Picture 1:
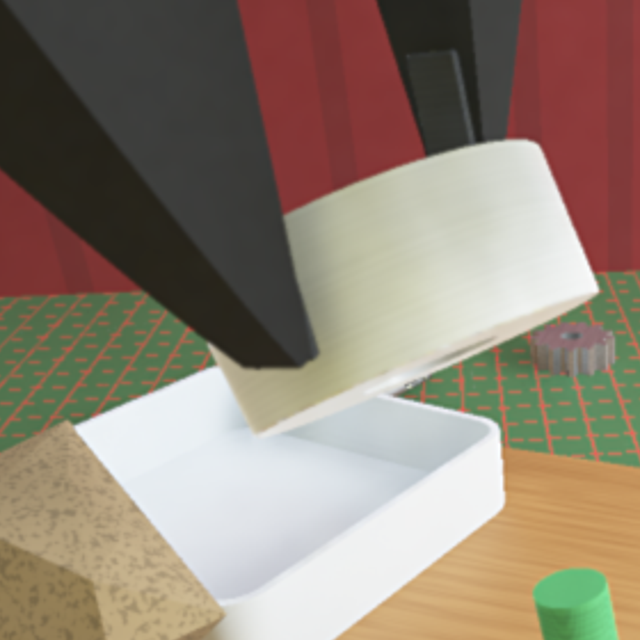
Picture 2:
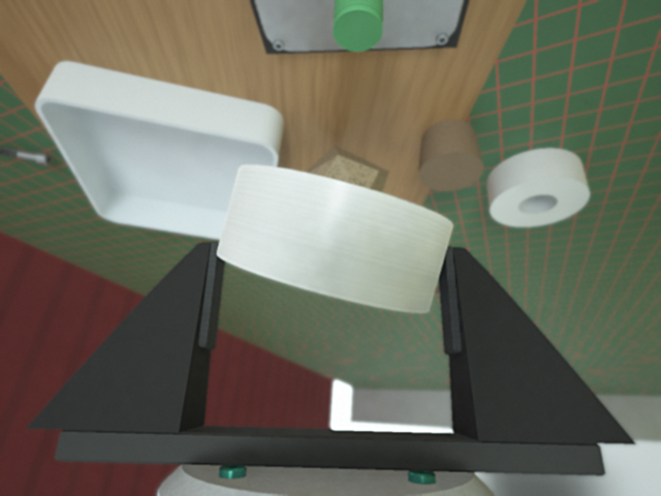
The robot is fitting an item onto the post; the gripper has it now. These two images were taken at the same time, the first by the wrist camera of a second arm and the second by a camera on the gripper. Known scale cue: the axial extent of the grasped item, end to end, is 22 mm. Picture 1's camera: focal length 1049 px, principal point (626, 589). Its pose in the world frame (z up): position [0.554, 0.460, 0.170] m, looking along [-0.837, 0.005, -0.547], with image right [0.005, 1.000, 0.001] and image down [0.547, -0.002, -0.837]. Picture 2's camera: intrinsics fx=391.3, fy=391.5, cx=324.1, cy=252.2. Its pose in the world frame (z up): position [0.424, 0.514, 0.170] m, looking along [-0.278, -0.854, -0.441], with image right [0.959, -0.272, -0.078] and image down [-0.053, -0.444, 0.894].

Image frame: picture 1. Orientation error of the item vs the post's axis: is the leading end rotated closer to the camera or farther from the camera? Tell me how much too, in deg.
closer, 20°

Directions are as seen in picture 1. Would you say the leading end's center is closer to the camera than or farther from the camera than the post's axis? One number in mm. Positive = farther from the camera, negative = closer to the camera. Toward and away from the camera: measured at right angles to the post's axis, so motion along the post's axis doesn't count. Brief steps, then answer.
Picture 1: leading end at (430, 365), post at (569, 587)
Picture 2: leading end at (345, 198), post at (357, 32)
Let g be the gap along the axis, d the offset away from picture 1's camera, and s the offset to the right in picture 1
s ≈ -13.4 mm
In picture 1 it looks 37.4 mm out along the axis: 0.86 g + 0.51 d + 0.02 s = 37.4
In picture 2 it looks -1.2 mm across the axis (right is positive): -0.9 d - 0.43 s = -1.2
Solving: g = 39.2 mm, d = 7.7 mm
Answer: 7.7

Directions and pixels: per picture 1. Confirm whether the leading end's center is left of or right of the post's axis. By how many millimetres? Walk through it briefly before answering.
Leading end at (430, 365), post at (569, 587)
Gap along the axis ≈ 39.2 mm
Pushed straight on, it lands at (486, 583)
Its miss has a component of 79.7 px left
Scale that way ≈ 5.94 px/mm
Offset = 79.7 / 5.94 = 13.4 mm
Answer: left, 13.4 mm

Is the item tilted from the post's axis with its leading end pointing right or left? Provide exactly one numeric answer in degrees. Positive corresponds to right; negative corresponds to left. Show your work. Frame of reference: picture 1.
Leading end at (430, 365)
20 mm back along its center line: (372, 238)
If it were straight, that would be at (395, 231)
The difference has a component of 26.2 px left
At about 6.95 px/mm, that's 26.2 / 6.95 = 3.8 mm
Its rear end leans asin(3.8 / 20) = 11° that way, so its leading end points right
Answer: 11

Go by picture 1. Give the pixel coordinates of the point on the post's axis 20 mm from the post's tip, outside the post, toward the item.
(546, 479)

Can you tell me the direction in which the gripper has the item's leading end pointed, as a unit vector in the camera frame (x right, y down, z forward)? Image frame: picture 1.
[0.39, 0.90, 0.22]

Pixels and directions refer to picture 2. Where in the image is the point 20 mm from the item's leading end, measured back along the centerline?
(325, 272)

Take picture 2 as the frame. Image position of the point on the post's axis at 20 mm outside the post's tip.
(354, 97)

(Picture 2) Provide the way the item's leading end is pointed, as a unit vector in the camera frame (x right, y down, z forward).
[0.26, -0.96, -0.03]

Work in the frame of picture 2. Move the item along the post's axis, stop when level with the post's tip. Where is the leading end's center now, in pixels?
(351, 76)

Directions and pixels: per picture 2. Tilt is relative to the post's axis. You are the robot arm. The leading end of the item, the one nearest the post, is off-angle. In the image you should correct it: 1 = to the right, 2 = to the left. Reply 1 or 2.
2

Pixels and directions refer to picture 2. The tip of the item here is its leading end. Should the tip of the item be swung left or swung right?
It should be swung left.
